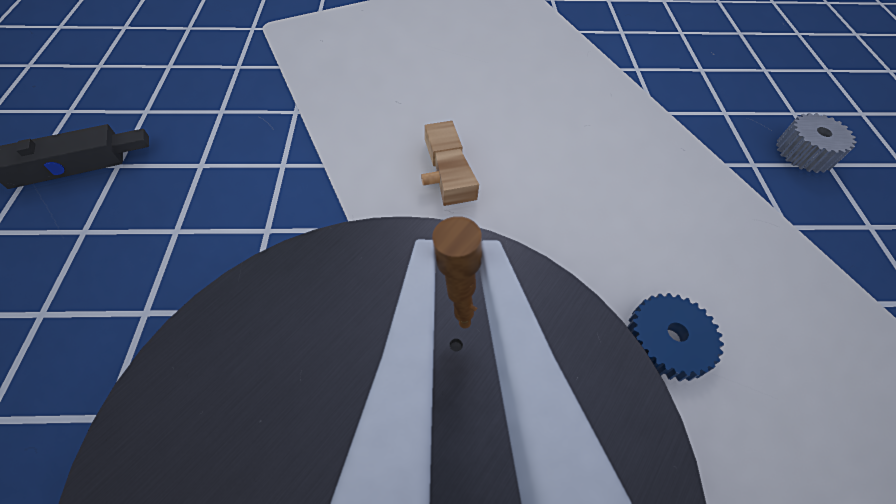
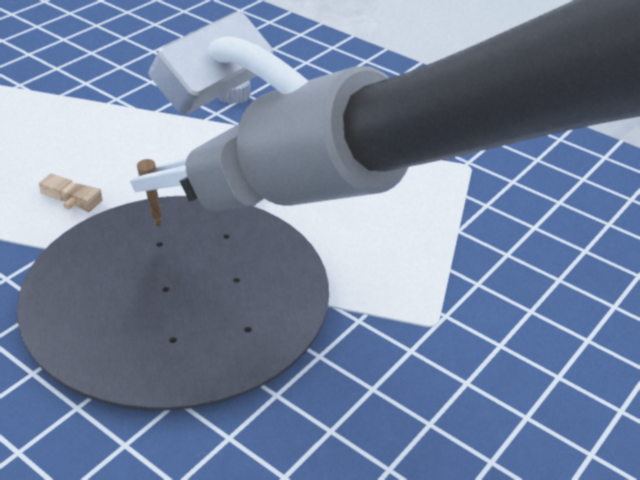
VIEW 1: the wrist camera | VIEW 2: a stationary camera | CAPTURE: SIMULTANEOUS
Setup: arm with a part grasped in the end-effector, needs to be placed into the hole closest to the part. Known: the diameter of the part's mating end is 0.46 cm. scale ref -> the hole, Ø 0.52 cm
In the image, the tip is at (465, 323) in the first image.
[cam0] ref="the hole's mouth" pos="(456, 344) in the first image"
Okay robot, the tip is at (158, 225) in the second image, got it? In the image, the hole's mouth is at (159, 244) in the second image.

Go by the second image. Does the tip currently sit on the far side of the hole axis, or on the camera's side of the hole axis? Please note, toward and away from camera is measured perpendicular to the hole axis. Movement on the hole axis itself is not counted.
far side
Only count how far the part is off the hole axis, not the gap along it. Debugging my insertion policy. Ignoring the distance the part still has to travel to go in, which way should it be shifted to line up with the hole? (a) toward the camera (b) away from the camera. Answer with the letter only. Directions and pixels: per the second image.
a
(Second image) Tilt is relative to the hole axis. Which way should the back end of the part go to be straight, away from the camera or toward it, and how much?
Away from the camera, 3 degrees.
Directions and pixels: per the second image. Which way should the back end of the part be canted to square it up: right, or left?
It should be canted right.
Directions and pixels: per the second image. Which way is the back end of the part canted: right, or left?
It's canted left.
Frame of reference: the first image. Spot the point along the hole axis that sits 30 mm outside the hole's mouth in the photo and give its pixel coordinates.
(459, 312)
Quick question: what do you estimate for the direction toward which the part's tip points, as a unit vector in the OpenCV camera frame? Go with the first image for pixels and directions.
[0.07, 0.55, 0.83]
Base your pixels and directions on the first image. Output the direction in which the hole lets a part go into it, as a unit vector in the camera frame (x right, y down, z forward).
[-0.03, 0.55, 0.84]
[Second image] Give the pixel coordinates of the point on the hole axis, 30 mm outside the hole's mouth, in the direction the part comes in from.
(156, 212)
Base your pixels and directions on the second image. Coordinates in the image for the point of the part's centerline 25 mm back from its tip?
(153, 199)
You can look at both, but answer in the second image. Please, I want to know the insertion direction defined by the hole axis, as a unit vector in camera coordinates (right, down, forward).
[-0.03, 0.77, 0.64]
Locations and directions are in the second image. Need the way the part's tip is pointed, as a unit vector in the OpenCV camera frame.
[0.03, 0.72, 0.69]
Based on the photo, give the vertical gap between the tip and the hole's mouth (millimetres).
16
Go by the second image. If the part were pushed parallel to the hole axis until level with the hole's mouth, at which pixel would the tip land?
(160, 241)
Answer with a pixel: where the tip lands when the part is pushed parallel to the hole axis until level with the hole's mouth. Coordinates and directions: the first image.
(462, 340)
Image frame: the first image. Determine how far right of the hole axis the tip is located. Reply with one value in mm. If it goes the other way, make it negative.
2
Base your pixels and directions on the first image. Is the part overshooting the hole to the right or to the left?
right
